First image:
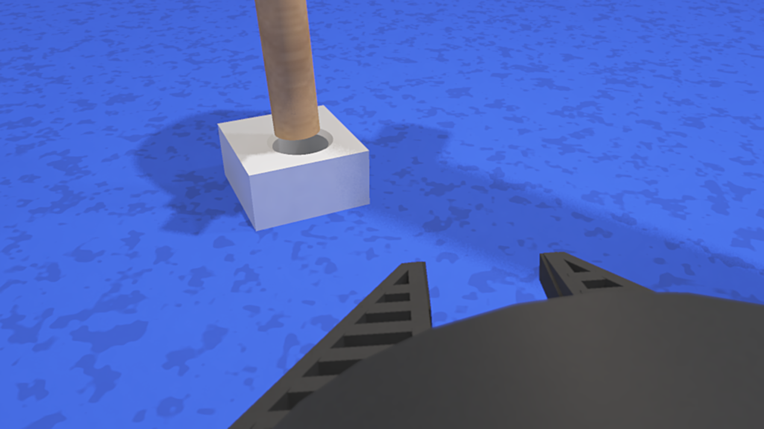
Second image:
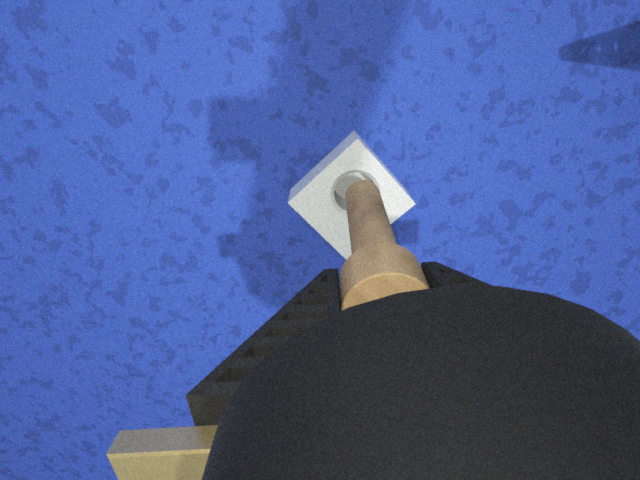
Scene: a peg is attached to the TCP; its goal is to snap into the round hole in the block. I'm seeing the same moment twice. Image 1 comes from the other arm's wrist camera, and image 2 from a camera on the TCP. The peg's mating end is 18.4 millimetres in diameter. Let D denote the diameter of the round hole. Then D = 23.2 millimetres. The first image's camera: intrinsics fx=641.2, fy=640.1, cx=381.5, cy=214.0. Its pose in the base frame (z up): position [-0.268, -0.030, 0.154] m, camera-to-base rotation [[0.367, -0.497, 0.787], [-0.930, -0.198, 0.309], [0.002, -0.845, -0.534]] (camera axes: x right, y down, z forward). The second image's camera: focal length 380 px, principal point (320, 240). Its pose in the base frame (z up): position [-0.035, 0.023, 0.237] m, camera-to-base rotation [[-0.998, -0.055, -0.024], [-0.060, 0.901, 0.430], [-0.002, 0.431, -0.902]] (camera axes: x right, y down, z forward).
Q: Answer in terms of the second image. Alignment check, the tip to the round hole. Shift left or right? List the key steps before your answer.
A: Tip at (362, 196), round hole at (355, 194)
Gap along the axis ≈ 5.8 mm
Pushed straight in, it lands at (361, 193)
Its miss has a component of 6.3 px right
Scale that way ≈ 1.85 px/mm
Offset = 6.3 / 1.85 = 3.4 mm
=> left
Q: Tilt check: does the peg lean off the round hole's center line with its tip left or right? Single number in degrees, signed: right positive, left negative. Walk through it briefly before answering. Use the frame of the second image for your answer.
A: Tip at (362, 196)
50 mm back along its center line: (372, 242)
If it were straight, that would be at (374, 236)
The difference has a component of 3.6 px left
At about 2.44 px/mm, that's 3.6 / 2.44 = 1.5 mm
Its tail end leans asin(1.5 / 50) = 2° that way, so its tip points right
=> 2
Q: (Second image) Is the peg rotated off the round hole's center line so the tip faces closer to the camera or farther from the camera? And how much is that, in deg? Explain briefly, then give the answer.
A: If it were straight, the peg would be seen about 20° from end-on
It's seen about 23° from end-on
Its tail end leans 23 - 20 = 3° farther from the camera, so its tip points closer to the camera
=> closer, 3 degrees
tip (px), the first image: (297, 130)
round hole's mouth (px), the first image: (300, 140)
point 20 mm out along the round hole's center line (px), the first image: (296, 94)
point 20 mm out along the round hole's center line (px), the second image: (358, 207)
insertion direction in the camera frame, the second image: [0.00, -0.43, 0.90]
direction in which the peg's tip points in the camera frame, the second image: [0.01, -0.49, 0.87]
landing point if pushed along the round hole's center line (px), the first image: (298, 143)
